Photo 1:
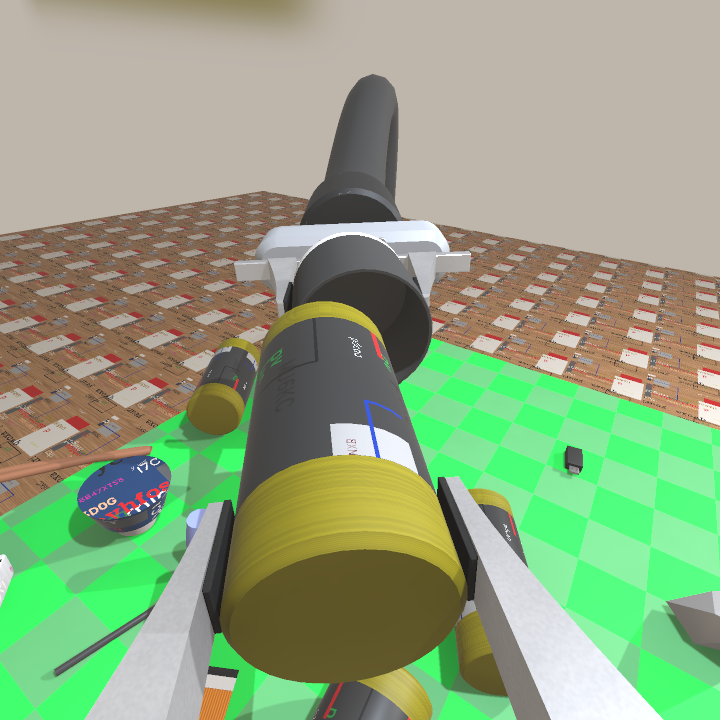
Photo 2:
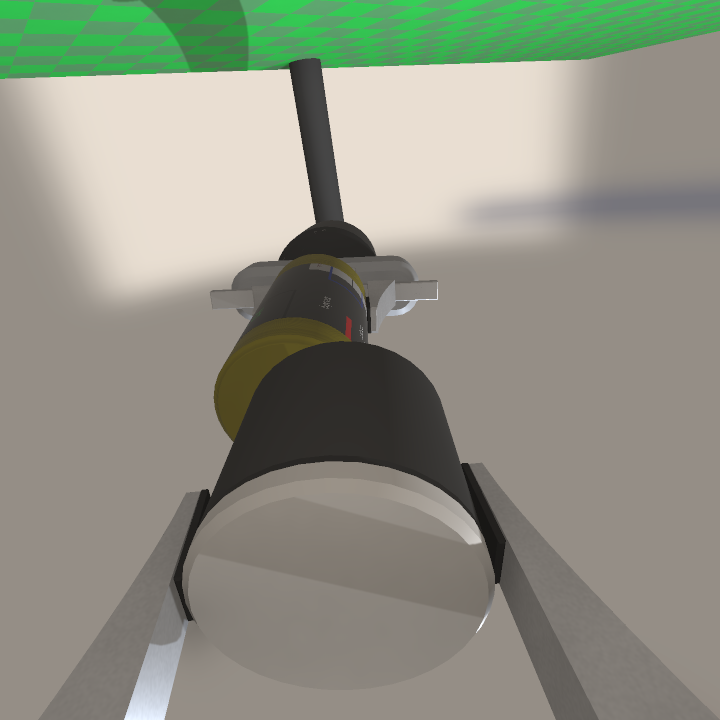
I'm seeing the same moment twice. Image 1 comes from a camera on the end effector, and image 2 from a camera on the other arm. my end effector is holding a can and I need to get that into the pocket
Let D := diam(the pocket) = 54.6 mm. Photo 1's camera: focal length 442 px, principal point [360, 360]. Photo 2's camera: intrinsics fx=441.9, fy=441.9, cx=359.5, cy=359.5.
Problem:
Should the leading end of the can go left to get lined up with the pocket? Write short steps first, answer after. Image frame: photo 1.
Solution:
Leading end at [323, 356], pocket at [363, 337]
Gap along the axis ≈ 6.2 mm
Pushed straight in, it lands at [322, 348]
Its miss has a component of 41.6 px left
Scale that way ≈ 2.47 px/mm
Offset = 41.6 / 2.47 = 16.8 mm
Answer: No

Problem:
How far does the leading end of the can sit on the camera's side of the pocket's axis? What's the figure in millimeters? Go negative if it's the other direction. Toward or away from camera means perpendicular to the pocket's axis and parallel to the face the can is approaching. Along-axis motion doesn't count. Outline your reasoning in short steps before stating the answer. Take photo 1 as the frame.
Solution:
Leading end at [323, 356], pocket at [363, 337]
Gap along the axis ≈ 6.2 mm
Pushed straight in, it lands at [322, 348]
Its miss has a component of 4.5 px farther from the camera
Scale that way ≈ 2.18 px/mm
Offset = 4.5 / 2.18 = 2.1 mm
Answer: -2.1

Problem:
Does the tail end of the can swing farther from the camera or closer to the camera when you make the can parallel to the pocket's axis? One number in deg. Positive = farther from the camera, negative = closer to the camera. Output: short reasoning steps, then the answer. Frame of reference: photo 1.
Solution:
Leading end at [323, 356]
50 mm back along its center line: [331, 439]
If it were straight, that would be at [331, 439]
The difference has a component of 0.0 px closer to the camera
At about 2.61 px/mm, that's 0.0 / 2.61 = 0.0 mm
Its tail end leans asin(0.0 / 50) = 0° that way
Answer: 0

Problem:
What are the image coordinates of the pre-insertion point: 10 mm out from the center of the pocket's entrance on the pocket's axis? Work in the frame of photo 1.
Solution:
[366, 348]

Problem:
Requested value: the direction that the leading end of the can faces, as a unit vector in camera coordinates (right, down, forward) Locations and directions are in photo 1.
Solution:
[-0.12, -0.50, 0.86]

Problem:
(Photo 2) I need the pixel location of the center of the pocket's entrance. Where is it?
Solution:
[346, 430]

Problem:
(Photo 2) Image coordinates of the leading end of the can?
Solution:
[291, 410]

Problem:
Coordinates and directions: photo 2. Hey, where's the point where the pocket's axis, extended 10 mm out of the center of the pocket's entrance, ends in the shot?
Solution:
[347, 411]

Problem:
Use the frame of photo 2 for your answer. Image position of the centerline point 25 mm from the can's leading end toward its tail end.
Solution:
[301, 371]

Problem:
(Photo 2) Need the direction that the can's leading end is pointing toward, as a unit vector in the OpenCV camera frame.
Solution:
[0.00, 0.44, -0.90]

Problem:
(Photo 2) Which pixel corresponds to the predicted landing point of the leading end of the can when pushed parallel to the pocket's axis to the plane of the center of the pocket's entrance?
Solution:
[288, 421]

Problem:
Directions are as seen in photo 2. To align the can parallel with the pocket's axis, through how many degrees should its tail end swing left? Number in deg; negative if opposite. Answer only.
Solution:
0
